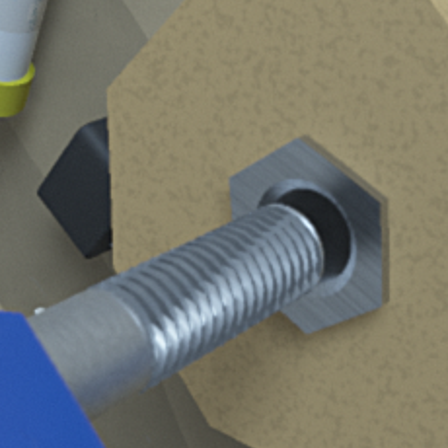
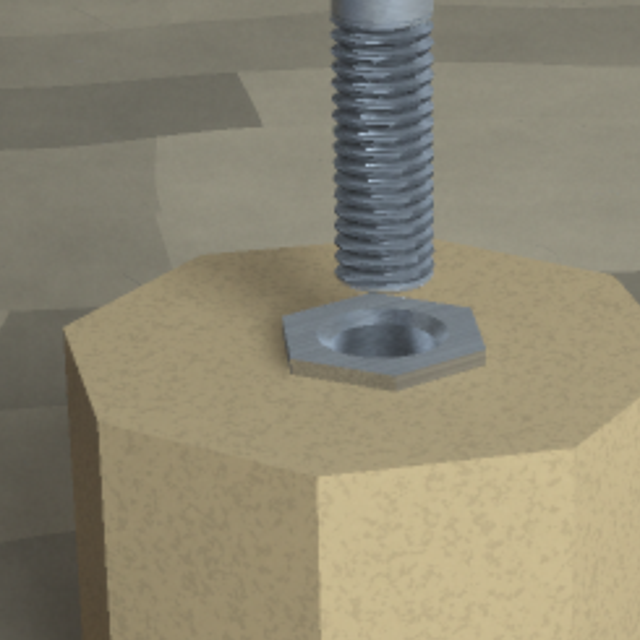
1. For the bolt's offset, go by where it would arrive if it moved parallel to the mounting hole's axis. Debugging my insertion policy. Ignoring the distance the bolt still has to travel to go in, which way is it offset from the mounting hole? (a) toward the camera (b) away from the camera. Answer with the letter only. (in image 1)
a
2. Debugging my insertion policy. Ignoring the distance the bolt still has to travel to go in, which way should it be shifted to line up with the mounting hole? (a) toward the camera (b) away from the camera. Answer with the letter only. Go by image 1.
b
